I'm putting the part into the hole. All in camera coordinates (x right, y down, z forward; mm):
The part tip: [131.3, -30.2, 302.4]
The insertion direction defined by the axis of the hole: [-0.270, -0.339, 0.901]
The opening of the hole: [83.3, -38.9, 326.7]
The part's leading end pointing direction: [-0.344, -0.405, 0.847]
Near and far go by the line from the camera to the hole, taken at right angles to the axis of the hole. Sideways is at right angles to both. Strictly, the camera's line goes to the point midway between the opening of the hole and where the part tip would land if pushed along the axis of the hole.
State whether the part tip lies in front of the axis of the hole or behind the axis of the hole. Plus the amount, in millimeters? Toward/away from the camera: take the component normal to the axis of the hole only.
behind, 36 mm

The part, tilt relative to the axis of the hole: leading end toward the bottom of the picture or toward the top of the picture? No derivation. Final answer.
up

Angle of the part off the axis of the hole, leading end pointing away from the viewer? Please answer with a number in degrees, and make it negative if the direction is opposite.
-6

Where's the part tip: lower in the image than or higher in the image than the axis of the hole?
higher
